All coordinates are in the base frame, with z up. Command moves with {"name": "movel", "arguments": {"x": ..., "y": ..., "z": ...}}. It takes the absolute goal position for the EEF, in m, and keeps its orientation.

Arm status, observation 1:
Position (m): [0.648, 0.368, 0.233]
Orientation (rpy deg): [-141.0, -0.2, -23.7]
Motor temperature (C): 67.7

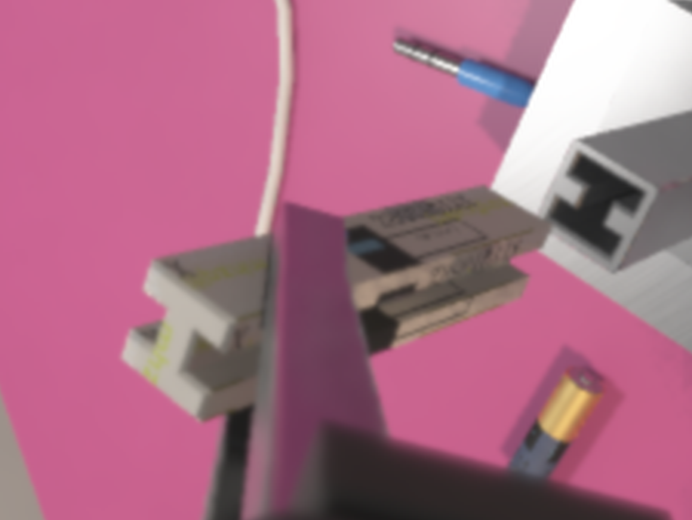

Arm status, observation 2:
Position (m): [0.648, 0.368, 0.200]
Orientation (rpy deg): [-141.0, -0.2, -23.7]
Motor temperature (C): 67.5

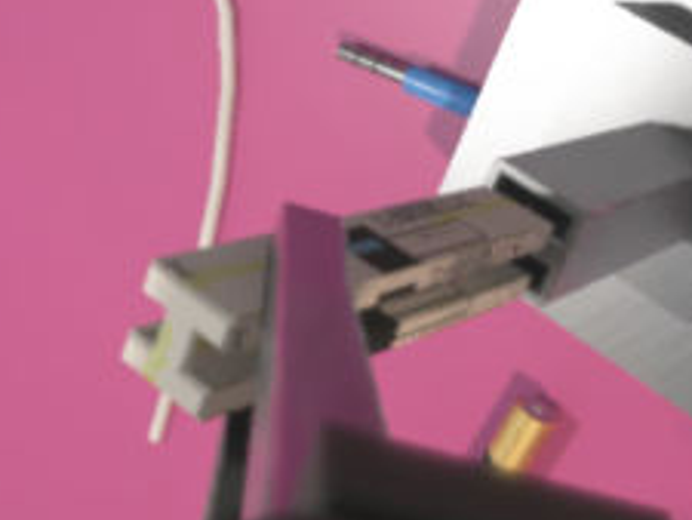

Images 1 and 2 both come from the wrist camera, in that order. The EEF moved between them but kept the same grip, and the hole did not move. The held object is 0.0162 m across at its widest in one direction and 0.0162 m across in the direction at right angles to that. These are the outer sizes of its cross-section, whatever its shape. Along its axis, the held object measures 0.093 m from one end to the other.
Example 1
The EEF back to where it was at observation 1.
{"name": "movel", "arguments": {"x": 0.648, "y": 0.368, "z": 0.233}}

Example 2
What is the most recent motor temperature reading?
67.5 C
